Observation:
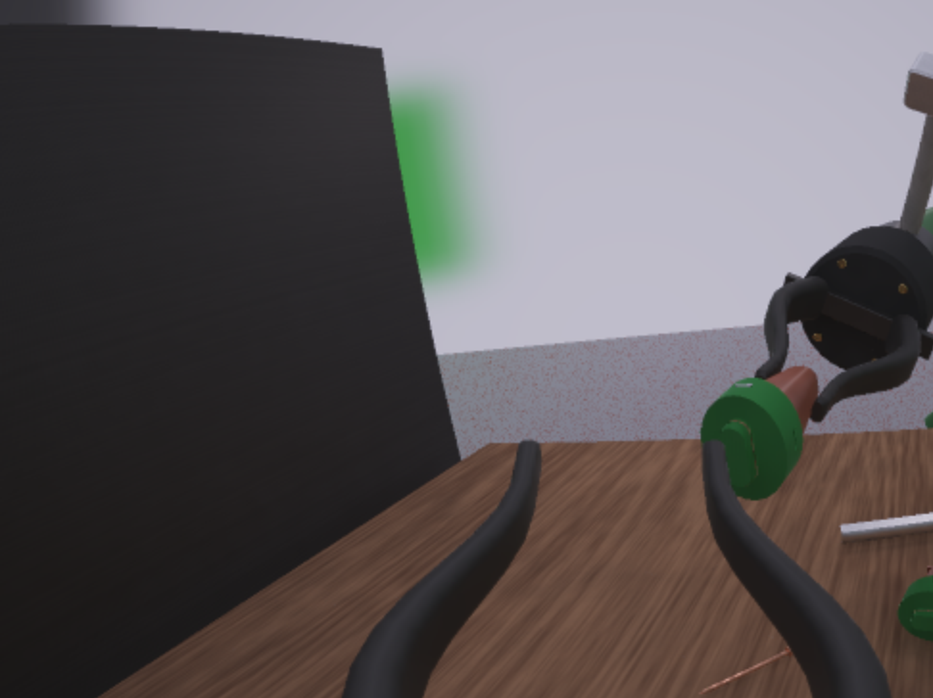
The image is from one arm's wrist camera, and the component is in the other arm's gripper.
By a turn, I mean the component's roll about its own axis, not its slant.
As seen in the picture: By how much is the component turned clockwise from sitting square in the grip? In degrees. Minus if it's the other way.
-27
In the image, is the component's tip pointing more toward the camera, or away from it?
toward
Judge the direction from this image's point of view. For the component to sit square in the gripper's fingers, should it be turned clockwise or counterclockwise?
clockwise
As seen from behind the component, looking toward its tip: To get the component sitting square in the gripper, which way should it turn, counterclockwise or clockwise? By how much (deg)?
counterclockwise, 27°
